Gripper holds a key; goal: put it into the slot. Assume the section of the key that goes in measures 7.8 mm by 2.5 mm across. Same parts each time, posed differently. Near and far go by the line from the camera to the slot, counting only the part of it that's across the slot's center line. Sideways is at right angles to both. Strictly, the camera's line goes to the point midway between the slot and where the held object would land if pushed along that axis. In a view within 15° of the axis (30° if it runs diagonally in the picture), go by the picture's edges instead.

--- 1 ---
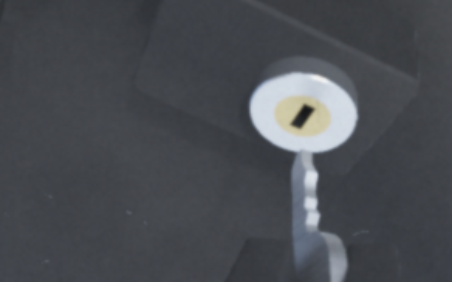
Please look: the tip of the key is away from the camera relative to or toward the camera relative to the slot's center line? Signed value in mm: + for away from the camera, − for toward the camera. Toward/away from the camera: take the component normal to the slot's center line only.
2.1
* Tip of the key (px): (304, 152)

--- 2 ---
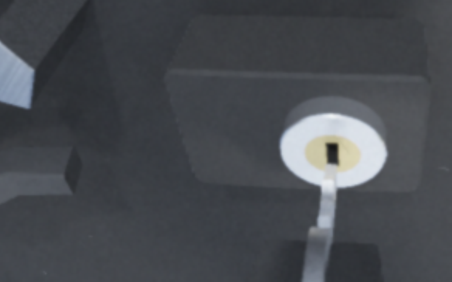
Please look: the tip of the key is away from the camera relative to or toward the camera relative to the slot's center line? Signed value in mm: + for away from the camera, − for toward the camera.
0.0
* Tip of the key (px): (331, 167)

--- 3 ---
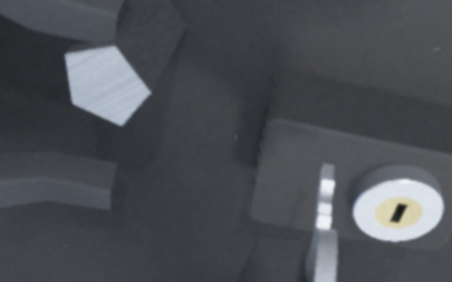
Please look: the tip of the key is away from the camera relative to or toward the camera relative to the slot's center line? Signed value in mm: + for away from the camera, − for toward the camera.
-28.5
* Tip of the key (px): (327, 167)

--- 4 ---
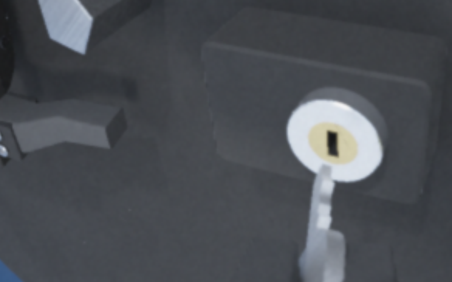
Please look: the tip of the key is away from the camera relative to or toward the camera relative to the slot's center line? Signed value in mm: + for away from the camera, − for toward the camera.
-3.2
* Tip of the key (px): (325, 167)

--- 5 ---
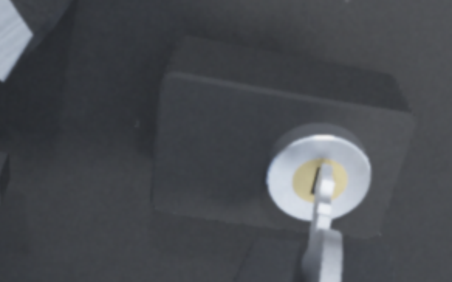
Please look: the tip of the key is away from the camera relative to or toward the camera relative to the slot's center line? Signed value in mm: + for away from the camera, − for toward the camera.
-5.7
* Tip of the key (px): (326, 167)

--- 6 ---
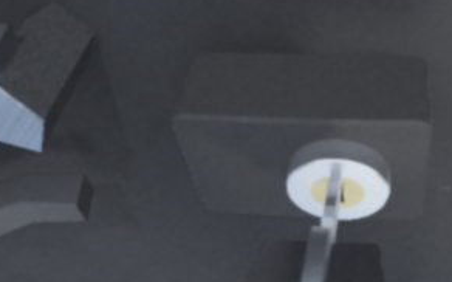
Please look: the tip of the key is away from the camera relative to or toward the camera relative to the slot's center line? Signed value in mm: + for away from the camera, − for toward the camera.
-8.8
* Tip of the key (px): (336, 172)

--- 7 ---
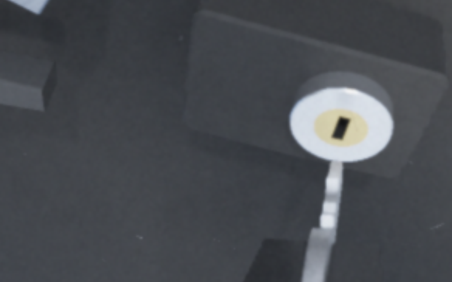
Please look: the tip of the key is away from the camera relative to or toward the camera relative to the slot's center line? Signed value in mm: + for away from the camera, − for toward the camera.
0.2
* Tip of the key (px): (336, 164)
